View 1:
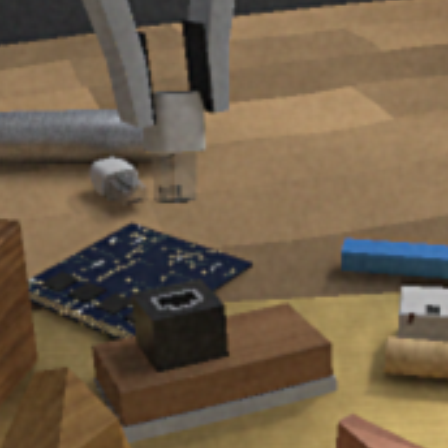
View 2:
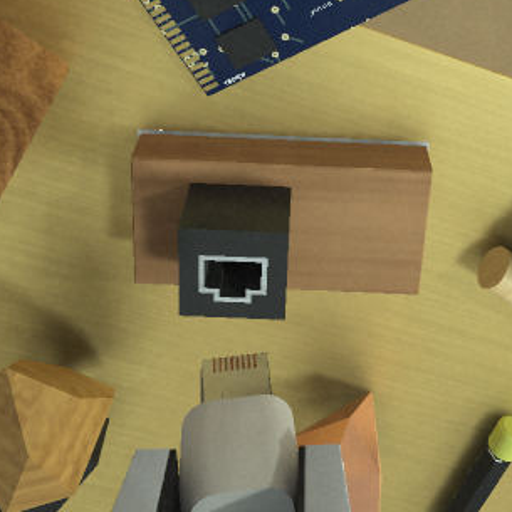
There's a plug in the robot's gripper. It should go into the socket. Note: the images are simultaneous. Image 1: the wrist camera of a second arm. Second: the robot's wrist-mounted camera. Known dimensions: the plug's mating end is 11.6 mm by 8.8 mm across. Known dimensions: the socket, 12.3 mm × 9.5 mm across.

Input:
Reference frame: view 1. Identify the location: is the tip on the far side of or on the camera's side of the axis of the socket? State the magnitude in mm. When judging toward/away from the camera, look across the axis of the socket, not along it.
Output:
Far side, 4.3 mm
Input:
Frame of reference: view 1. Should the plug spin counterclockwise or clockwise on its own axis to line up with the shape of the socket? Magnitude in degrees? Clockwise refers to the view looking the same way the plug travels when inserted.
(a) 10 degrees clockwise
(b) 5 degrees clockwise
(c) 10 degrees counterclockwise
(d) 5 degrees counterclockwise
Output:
b
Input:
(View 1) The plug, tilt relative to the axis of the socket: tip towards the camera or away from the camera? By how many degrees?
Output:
Towards, 9 degrees
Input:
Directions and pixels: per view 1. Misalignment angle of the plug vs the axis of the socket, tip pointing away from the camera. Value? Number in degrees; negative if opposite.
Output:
-9
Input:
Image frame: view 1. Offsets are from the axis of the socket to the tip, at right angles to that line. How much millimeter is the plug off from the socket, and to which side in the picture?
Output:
2.2 mm to the right
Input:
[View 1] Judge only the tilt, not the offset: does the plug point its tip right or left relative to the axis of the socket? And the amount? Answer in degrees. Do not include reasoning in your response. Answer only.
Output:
Left, 4 degrees
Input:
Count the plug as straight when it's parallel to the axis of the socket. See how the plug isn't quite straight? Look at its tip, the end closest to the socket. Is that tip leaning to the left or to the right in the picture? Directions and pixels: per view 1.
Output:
Left
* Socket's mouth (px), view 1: (177, 299)
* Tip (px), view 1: (175, 200)
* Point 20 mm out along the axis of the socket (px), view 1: (171, 238)
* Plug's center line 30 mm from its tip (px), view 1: (173, 101)
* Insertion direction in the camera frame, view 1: [0.10, 0.94, 0.32]
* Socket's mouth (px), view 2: (232, 275)
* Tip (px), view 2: (235, 371)
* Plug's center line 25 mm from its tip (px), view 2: (240, 481)
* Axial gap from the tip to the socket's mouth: 30.6 mm
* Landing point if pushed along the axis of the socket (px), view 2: (248, 262)
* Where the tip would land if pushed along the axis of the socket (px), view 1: (183, 292)
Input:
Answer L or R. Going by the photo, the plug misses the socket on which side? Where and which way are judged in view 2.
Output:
R
